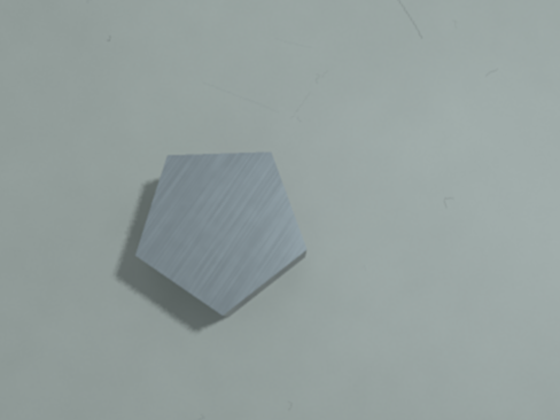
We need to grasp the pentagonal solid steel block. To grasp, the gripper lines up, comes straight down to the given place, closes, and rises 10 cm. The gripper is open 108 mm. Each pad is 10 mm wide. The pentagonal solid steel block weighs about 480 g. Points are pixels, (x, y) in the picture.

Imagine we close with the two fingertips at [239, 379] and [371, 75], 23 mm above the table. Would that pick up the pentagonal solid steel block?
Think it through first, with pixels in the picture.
Way in: clear.
The fingers overlap it by 10 mm from their tips.
They meet a corner or a slope.
That's too steep for friction to hold.
Answer: No
